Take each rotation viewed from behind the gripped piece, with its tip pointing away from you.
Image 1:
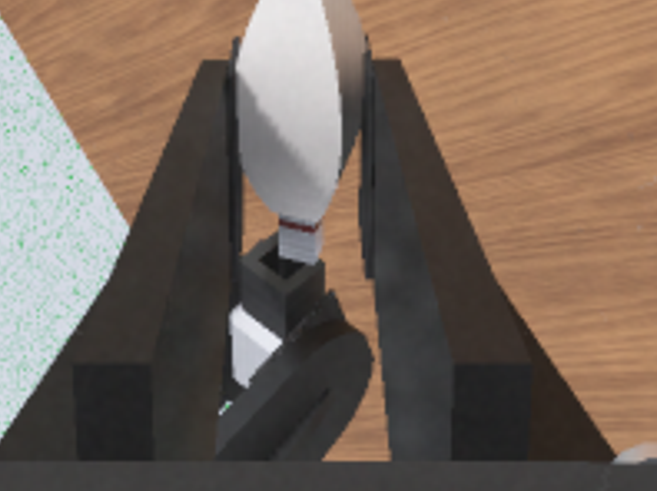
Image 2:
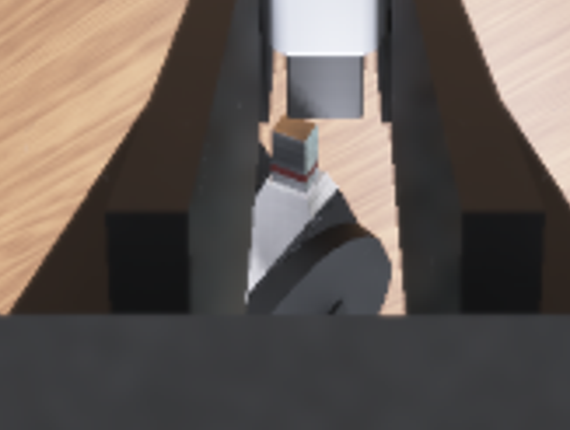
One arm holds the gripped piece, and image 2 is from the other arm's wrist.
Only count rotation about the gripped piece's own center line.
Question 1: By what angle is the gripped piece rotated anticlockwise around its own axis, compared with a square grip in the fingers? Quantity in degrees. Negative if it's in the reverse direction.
-18
